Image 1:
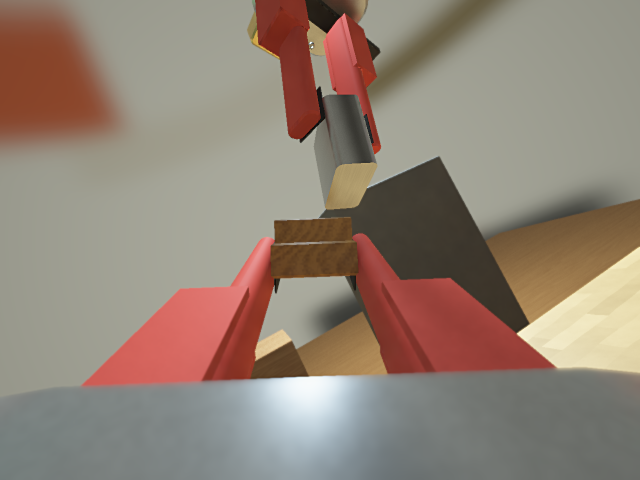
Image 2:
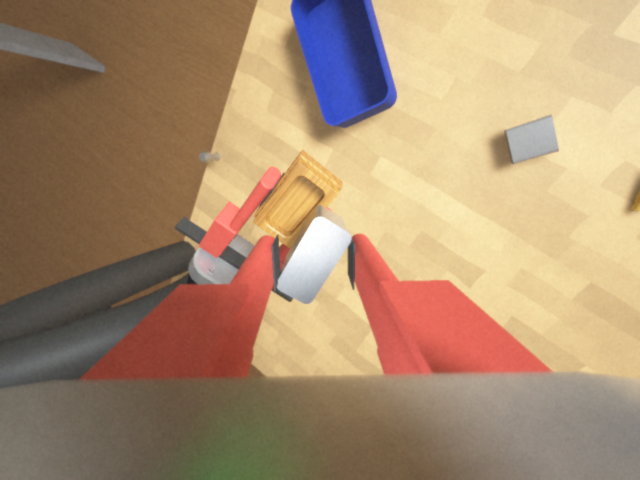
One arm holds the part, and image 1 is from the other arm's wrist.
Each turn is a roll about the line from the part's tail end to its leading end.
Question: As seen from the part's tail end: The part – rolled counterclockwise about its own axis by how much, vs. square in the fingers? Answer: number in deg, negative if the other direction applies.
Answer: -32
